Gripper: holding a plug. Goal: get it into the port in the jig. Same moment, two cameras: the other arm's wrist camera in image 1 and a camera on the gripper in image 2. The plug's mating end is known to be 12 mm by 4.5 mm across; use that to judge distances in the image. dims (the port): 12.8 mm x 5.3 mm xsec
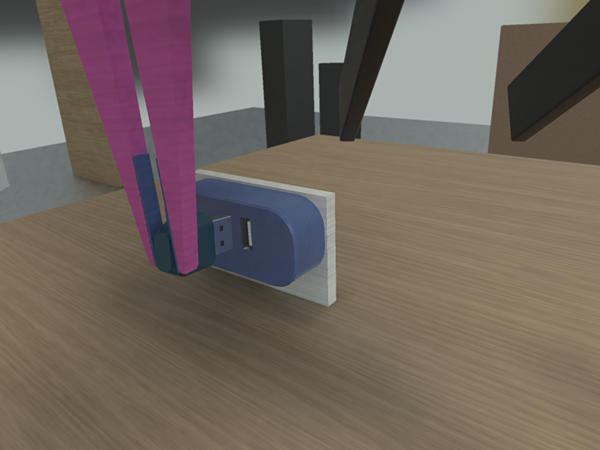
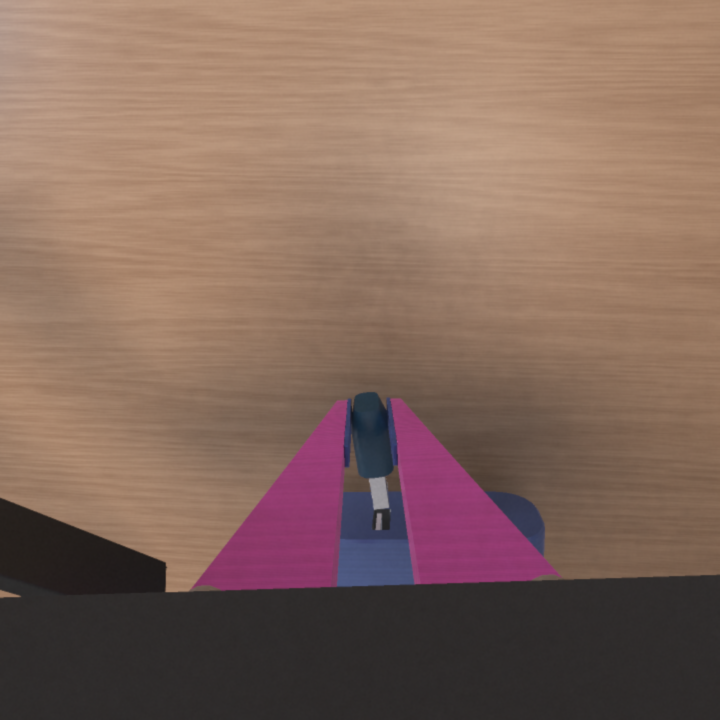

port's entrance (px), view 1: (246, 234)
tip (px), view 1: (227, 231)
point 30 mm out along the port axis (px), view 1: (184, 263)
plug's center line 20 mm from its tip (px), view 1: (187, 244)
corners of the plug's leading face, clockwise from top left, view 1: (221, 214), (231, 215), (233, 248), (223, 247)
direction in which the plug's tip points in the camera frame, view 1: [0.53, -0.20, 0.83]
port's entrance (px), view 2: (381, 519)
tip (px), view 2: (380, 496)
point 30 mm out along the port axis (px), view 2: (378, 424)
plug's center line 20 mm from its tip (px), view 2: (371, 436)
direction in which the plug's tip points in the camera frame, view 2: [0.14, 0.92, 0.36]
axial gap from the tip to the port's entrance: 9 mm
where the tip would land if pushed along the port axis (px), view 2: (381, 526)
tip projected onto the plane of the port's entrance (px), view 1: (245, 223)
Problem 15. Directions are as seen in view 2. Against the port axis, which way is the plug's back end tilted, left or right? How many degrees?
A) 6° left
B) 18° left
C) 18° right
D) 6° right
A
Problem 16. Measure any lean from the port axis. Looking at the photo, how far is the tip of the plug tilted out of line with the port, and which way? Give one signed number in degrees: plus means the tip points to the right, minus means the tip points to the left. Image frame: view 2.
6°
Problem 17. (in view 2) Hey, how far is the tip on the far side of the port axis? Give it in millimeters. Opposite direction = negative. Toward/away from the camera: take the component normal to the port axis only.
-4
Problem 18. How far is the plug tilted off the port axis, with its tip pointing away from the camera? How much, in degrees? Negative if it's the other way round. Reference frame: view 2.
+8
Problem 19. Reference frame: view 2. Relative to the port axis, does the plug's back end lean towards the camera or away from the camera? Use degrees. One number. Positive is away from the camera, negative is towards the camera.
-8
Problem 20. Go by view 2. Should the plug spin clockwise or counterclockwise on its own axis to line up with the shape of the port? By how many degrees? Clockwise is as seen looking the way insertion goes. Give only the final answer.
clockwise, 4°
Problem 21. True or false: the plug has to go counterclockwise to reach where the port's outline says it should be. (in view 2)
False.
